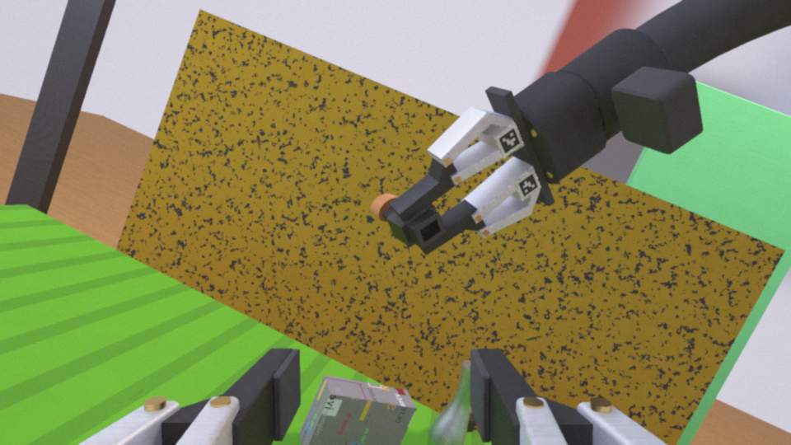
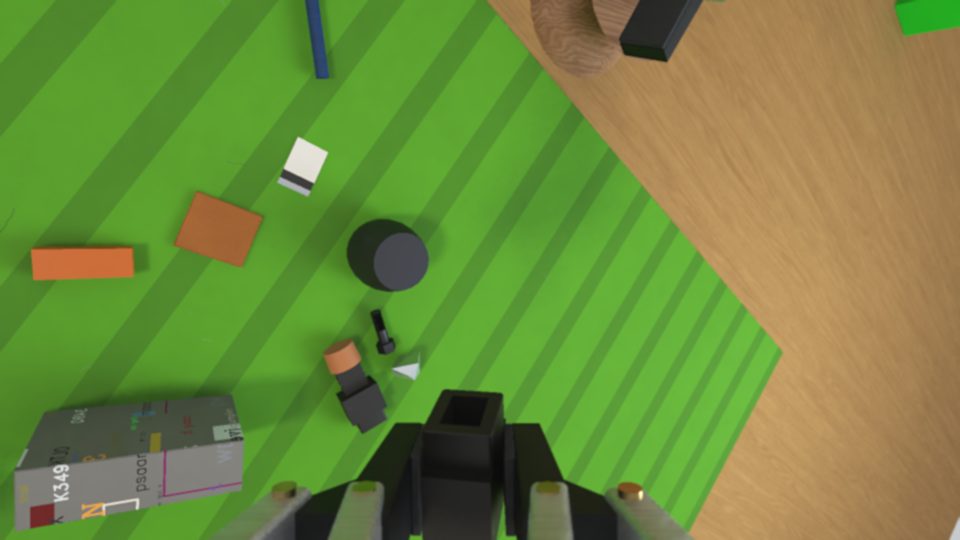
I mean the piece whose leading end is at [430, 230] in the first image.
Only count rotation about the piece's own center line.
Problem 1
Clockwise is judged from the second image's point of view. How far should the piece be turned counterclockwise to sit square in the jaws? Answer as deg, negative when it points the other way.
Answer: 8.9

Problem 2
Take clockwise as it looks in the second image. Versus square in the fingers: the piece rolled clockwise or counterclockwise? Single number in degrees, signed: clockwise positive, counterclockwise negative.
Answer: 8.9

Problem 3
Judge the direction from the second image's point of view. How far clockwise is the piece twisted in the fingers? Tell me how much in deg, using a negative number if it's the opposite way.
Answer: 8.9

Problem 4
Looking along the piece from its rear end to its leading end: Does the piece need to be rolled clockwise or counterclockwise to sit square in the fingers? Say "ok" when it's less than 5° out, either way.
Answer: clockwise
